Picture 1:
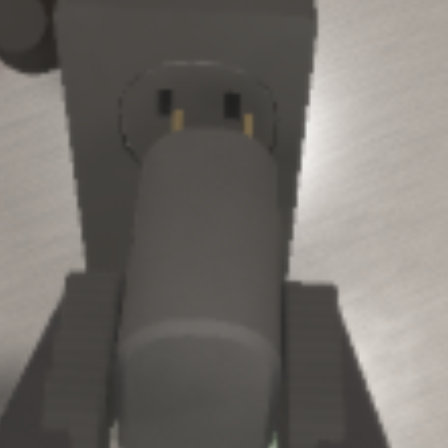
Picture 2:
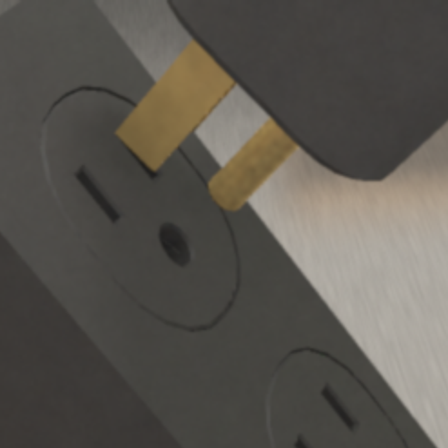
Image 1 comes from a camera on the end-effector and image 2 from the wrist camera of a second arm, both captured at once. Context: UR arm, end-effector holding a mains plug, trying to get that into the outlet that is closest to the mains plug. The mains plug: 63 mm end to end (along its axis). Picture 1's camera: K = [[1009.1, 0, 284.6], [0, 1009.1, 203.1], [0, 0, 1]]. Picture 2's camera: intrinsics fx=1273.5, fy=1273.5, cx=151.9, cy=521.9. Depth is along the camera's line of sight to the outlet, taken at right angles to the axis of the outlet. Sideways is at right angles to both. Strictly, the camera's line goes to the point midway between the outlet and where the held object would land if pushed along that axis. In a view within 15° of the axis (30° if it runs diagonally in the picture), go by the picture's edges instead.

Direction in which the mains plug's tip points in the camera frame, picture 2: [-0.58, 0.46, 0.67]
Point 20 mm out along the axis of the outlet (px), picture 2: [268, 117]
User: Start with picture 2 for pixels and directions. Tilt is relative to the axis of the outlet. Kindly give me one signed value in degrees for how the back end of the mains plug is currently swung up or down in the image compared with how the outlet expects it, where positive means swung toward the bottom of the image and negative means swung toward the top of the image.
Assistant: -9°
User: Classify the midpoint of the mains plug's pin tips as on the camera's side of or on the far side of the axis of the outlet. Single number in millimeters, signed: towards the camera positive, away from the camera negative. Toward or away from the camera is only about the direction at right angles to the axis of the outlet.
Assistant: -2.5
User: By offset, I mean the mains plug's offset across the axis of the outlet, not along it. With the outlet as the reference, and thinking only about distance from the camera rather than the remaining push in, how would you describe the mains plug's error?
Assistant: Further from the camera than the target
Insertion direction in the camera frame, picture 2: [-0.69, 0.35, 0.63]
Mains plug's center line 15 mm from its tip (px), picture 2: [265, 76]
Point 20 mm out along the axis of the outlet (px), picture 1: [193, 203]
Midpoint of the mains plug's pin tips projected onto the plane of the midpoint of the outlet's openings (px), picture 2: [149, 191]
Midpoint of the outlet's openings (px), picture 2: [147, 207]
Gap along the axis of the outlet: 6.6 mm
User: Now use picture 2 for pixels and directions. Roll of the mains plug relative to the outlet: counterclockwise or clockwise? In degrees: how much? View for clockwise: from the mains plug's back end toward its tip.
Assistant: 1° clockwise
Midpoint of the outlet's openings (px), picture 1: [198, 125]
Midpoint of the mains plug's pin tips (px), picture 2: [186, 163]
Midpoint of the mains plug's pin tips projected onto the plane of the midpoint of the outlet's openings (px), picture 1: [212, 122]
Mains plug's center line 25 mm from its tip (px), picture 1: [206, 234]
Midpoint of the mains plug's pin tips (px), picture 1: [211, 146]
